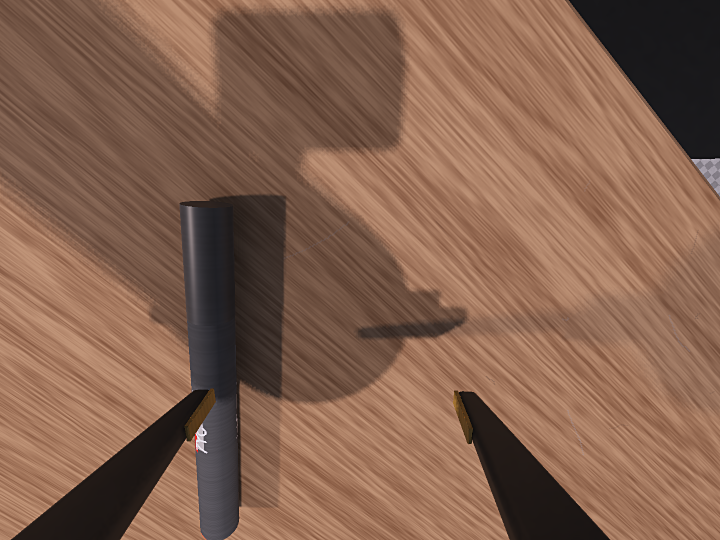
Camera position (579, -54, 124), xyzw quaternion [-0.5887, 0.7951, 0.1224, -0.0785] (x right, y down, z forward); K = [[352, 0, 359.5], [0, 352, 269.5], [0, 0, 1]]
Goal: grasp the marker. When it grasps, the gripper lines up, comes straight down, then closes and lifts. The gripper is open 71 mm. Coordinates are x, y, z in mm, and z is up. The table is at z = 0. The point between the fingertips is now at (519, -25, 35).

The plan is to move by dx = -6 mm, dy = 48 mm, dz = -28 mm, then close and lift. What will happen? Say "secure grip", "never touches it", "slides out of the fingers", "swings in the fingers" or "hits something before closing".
secure grip

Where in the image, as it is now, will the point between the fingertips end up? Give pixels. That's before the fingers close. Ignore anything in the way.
(228, 392)

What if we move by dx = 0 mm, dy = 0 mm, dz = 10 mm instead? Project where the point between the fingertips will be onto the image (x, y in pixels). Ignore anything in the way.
(330, 418)
